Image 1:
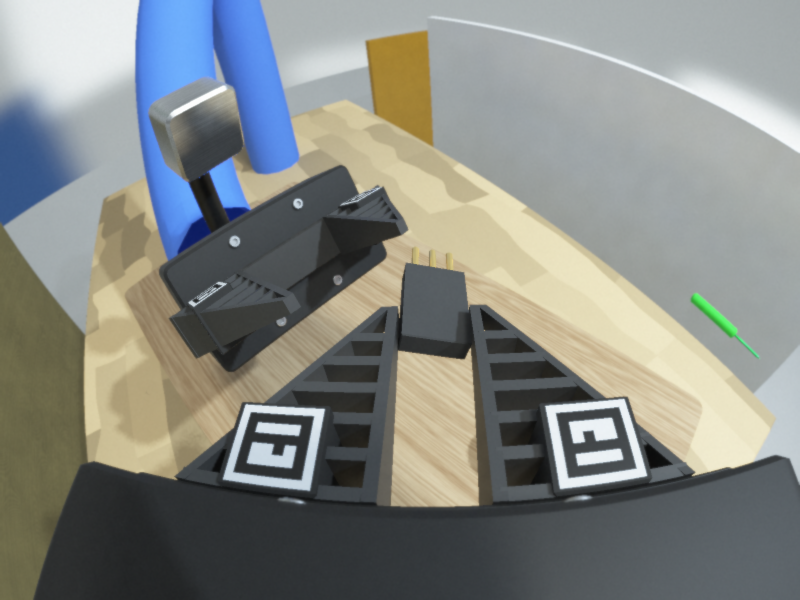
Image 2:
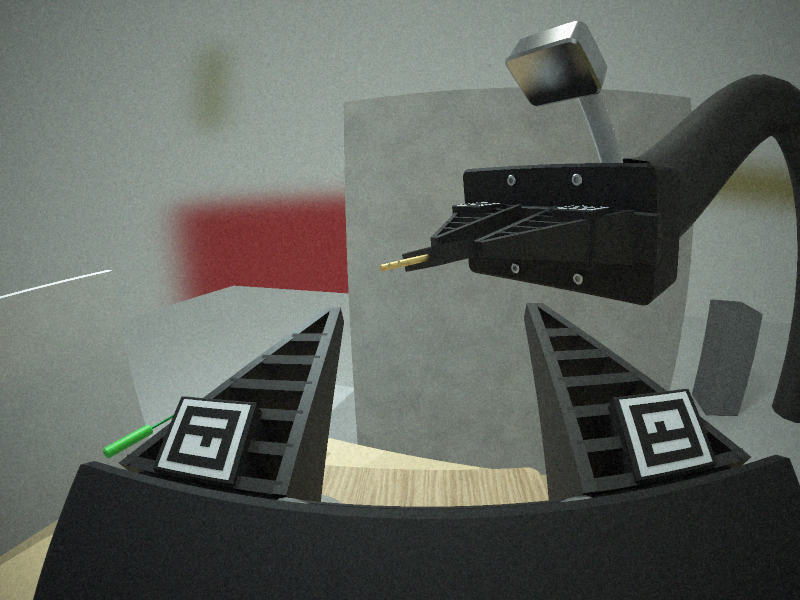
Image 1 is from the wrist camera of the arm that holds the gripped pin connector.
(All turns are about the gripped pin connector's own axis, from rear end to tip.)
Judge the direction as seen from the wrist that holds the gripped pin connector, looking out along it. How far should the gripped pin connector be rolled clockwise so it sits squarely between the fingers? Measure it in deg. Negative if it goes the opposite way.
-14
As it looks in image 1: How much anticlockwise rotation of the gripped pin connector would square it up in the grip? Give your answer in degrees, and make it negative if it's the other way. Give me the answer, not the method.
14
